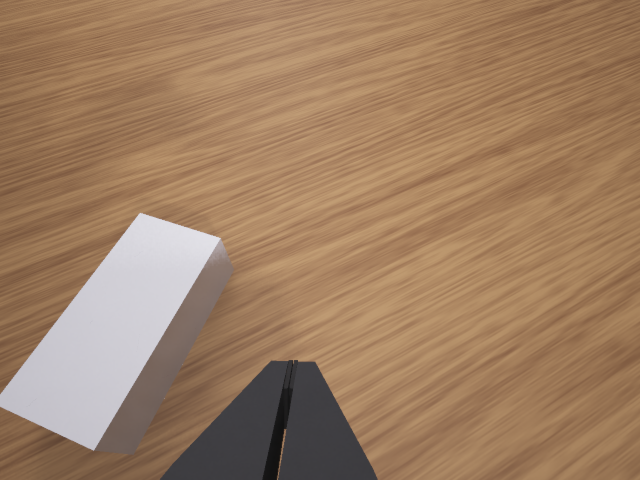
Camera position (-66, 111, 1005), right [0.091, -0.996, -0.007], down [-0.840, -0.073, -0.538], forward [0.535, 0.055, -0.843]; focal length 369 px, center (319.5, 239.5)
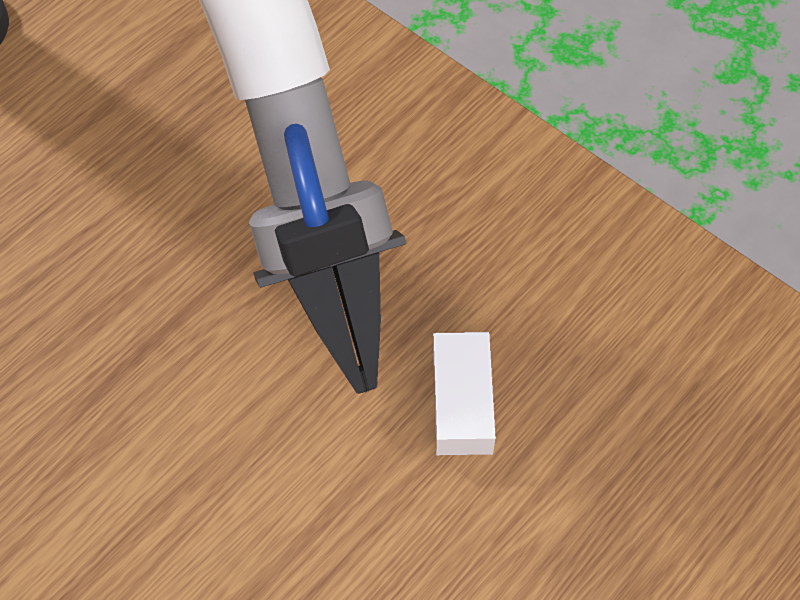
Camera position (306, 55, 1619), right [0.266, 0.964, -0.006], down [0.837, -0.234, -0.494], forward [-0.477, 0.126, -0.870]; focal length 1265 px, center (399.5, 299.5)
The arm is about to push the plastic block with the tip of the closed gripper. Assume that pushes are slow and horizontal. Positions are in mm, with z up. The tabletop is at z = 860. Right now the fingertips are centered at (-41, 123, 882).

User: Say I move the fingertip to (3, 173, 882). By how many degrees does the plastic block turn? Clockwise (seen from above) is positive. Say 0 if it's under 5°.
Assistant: -29

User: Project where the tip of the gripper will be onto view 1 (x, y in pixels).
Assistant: (179, 248)

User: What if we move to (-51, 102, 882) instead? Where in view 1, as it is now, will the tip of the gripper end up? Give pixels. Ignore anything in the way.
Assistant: (357, 419)

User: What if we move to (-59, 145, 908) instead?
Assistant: (182, 423)
